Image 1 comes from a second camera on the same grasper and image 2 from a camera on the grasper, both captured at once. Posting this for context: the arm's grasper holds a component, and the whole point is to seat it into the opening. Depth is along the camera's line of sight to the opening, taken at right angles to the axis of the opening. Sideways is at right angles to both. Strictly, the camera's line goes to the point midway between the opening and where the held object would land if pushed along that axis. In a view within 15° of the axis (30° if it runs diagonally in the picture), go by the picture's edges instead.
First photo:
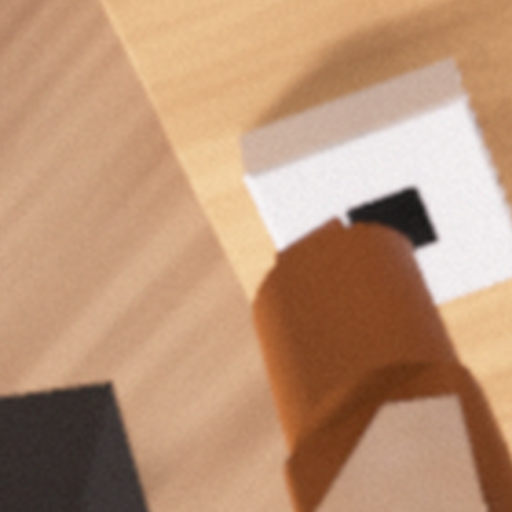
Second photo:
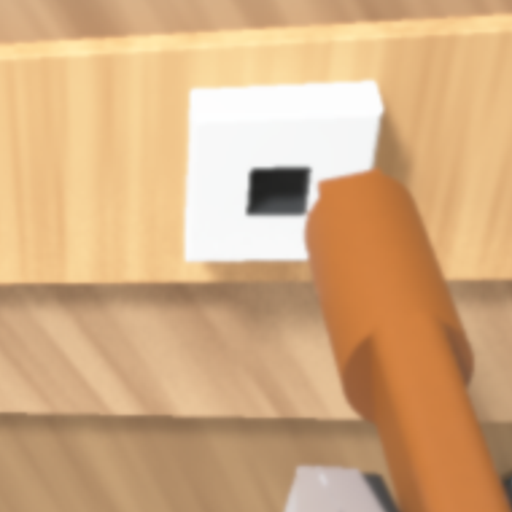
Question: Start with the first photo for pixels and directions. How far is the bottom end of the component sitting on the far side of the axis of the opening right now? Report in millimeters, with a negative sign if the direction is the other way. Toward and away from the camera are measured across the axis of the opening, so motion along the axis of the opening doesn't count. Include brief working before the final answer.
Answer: The first photo: leading end at (323, 258), opening at (392, 226)
The second photo: leading end at (349, 196), opening at (278, 192)
Let g be the gap along the axis, d the offset away from the first photo's camera, and s the offset to the right in the first photo
s ≈ -5.8 mm
In the first photo it looks 1.2 mm out along the axis: 0.58 g + 0.82 d + 0.02 s = 1.2
In the second photo it looks 1.6 mm out along the axis: 0.54 g - 0.29 d + 0.79 s = 1.6
Solving: g = 8.9 mm, d = -4.7 mm
Final answer: -4.7
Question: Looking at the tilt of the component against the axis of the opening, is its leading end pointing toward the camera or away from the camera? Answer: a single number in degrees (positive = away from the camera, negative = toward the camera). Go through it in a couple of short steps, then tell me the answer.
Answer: If it were straight, the component would be seen about 36° from end-on
It's seen about 30° from end-on
Its tail end leans 36 - 30 = 6° toward the camera, so its leading end points away from the camera
Final answer: 6
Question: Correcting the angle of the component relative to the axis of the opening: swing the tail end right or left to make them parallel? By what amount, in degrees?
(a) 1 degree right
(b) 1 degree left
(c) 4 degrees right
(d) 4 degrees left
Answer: d
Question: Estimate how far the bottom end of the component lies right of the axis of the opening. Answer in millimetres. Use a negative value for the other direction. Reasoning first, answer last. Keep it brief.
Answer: Leading end at (323, 258), opening at (392, 226)
Gap along the axis ≈ 8.9 mm
Pushed straight in, it lands at (311, 194)
Its miss has a component of 72.6 px left
Scale that way ≈ 12.57 px/mm
Offset = 72.6 / 12.57 = 5.8 mm
Final answer: -5.8
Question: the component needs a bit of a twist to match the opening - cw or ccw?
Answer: cw
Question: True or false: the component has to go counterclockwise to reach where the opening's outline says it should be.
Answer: False.
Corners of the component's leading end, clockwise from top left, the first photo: (271, 251), (336, 210), (375, 265), (311, 305)
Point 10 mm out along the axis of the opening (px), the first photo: (410, 299)
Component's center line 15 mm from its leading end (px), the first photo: (359, 361)
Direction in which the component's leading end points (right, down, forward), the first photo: [-0.21, -0.48, 0.85]
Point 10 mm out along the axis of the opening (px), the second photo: (285, 245)
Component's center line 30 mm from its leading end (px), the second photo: (423, 425)
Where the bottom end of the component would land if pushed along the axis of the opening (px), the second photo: (339, 149)
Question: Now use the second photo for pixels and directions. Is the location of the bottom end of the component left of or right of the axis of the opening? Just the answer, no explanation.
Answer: Right
